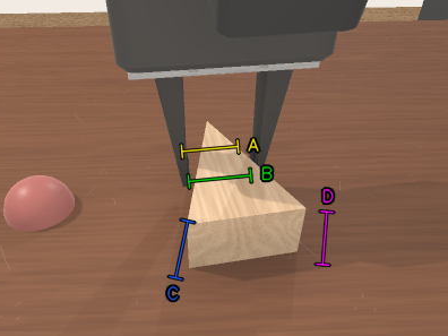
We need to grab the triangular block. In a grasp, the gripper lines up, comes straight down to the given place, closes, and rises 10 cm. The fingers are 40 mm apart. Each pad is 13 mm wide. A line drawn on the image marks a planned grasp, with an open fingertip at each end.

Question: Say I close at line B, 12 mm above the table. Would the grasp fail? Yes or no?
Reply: No
